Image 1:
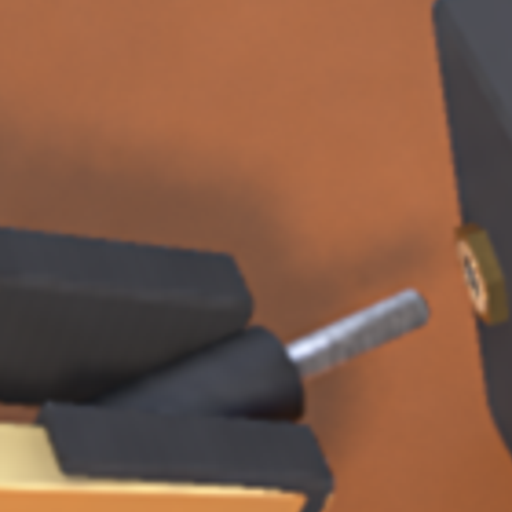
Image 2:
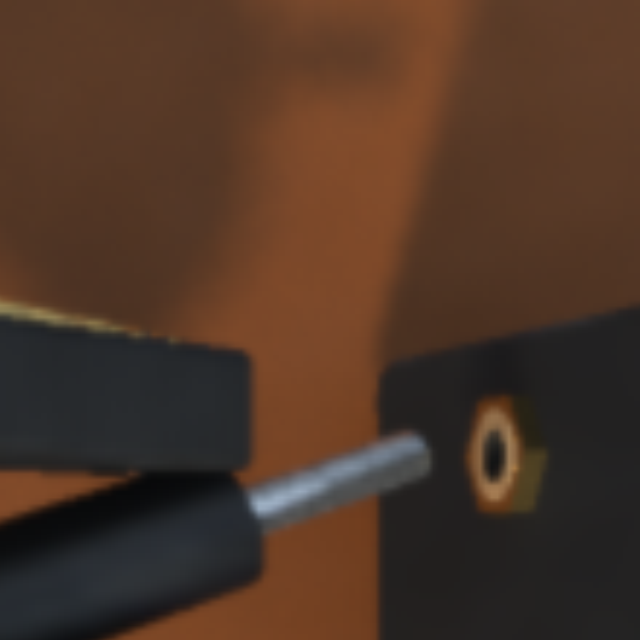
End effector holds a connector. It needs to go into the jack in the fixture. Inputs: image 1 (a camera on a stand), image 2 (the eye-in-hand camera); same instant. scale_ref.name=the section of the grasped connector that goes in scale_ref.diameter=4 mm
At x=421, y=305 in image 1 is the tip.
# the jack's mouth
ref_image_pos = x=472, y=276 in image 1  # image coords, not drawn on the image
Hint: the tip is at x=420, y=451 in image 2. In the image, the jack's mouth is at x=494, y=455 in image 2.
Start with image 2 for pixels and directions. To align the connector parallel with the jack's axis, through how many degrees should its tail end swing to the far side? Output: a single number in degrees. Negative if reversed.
10
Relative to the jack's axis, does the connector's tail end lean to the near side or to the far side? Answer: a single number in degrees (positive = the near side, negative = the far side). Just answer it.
10
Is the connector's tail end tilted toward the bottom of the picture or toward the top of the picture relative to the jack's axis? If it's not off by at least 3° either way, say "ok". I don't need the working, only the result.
down
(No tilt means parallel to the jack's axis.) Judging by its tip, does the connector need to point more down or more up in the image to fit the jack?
down
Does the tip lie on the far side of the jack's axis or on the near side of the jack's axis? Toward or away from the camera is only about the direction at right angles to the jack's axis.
far side
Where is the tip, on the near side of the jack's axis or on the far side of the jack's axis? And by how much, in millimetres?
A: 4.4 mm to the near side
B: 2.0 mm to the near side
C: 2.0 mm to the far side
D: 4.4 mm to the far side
C
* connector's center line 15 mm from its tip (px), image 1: x=298, y=362
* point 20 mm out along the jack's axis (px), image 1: x=280, y=334
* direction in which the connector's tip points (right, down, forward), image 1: [0.71, -0.39, 0.59]
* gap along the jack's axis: 5.6 mm
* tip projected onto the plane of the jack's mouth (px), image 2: x=483, y=453
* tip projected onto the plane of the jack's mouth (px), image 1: x=473, y=289
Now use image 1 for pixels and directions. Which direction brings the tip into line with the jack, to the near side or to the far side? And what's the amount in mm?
1.6 mm to the near side
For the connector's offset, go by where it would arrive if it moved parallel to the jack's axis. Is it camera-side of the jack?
No.
